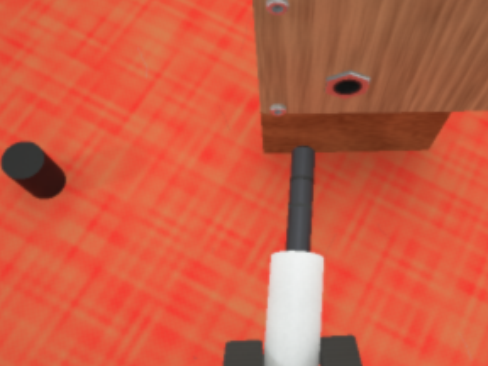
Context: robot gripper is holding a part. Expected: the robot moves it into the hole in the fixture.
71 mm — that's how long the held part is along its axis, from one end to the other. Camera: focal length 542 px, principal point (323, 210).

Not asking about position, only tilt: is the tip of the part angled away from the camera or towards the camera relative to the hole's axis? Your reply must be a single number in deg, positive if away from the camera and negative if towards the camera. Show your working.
If it were straight, the part would be seen about 65° from end-on
It's seen about 65° from end-on
Its tail end leans 65 - 65 = 0°
So: 0

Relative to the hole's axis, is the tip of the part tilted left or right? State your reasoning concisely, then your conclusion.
Tip at (303, 148)
50 mm back along its center line: (292, 339)
If it were straight, that would be at (313, 339)
The difference has a component of 20.2 px left
At about 4.17 px/mm, that's 20.2 / 4.17 = 4.8 mm
Its tail end leans asin(4.8 / 50) = 6° that way, so its tip points right
So: Right
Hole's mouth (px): (347, 87)
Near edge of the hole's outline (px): (347, 80)
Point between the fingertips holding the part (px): (291, 350)
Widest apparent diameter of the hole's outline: 24 px
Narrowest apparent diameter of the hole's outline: 12 px
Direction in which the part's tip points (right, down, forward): [0.04, -0.95, 0.32]
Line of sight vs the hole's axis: 59°

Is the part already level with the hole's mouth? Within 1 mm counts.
No
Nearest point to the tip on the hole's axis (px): (352, 147)
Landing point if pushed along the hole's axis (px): (300, 87)
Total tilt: 6°
